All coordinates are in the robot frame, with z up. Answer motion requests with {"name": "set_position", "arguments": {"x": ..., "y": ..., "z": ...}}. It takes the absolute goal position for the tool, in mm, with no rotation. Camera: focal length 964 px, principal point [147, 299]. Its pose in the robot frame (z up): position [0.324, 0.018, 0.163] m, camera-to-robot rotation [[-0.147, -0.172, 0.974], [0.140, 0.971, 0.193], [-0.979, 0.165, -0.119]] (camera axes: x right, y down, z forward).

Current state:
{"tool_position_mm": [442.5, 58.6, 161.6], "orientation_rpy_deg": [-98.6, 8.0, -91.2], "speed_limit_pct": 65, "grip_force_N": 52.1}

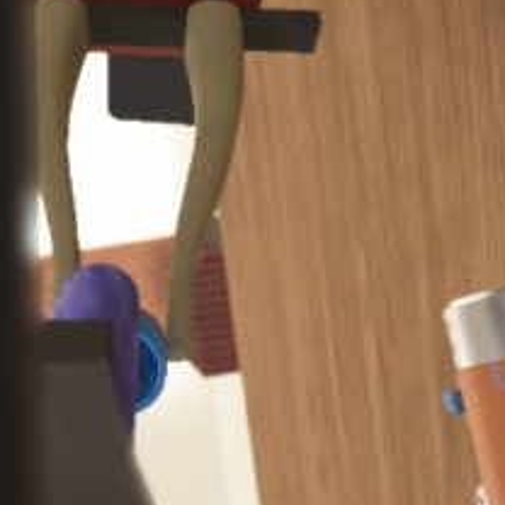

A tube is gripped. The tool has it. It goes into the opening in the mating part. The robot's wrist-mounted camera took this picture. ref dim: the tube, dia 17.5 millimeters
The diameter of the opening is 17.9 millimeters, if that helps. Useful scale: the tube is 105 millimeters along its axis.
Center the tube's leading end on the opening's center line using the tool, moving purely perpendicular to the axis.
{"name": "set_position", "arguments": {"x": 442.3, "y": 75.7, "z": 160.1}}

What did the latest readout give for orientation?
[-98.6, 8.0, -91.2]
